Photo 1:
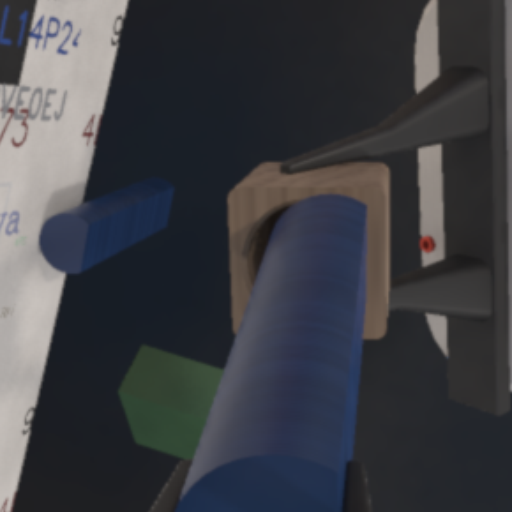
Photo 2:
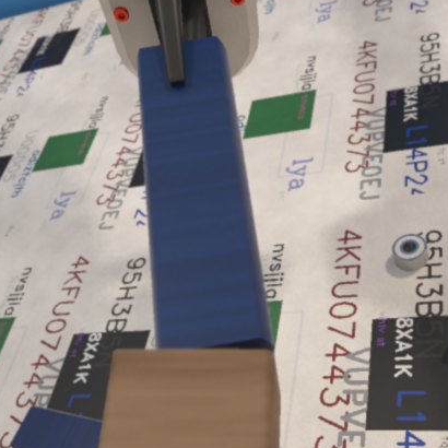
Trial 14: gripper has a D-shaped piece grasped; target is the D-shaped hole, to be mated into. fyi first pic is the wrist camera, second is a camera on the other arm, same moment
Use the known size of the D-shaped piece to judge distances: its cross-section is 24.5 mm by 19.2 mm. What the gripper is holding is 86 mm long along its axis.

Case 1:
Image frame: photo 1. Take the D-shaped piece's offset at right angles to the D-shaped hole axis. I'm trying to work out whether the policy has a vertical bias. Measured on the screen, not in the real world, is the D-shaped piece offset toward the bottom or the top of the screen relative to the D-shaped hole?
Top
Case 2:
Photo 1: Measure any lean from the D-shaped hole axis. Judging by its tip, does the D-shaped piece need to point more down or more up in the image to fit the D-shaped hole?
down
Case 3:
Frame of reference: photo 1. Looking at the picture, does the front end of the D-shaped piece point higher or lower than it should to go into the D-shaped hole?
higher
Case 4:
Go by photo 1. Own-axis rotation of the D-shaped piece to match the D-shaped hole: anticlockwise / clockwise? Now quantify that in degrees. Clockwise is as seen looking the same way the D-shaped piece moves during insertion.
anticlockwise, 1 degree
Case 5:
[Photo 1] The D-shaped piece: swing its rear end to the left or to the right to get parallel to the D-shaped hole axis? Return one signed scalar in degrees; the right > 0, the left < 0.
0
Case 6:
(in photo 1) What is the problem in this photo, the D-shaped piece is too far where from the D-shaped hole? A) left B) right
B
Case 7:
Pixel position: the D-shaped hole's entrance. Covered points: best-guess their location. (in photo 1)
[308, 264]
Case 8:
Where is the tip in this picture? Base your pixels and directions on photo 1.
[331, 252]
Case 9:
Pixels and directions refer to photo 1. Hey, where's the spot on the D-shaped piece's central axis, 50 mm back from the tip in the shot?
[307, 381]
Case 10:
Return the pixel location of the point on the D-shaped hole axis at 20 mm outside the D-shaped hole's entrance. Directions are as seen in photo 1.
[297, 290]
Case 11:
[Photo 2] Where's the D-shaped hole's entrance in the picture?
[204, 377]
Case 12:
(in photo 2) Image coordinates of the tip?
[216, 358]
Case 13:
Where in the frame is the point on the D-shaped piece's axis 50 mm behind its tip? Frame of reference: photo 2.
[195, 169]
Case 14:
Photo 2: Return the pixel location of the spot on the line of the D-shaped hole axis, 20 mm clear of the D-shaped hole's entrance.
[211, 293]
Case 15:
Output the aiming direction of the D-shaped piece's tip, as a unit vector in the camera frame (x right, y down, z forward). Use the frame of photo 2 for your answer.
[0.15, 0.89, -0.43]
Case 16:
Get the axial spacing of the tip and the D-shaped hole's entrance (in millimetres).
2.3 mm
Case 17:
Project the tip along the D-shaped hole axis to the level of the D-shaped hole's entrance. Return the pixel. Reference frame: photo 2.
[215, 369]
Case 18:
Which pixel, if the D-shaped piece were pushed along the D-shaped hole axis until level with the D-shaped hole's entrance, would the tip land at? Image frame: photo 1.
[332, 249]
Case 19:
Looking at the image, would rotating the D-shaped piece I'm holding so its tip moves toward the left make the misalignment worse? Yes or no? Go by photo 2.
No
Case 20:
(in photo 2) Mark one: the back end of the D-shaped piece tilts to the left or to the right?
left
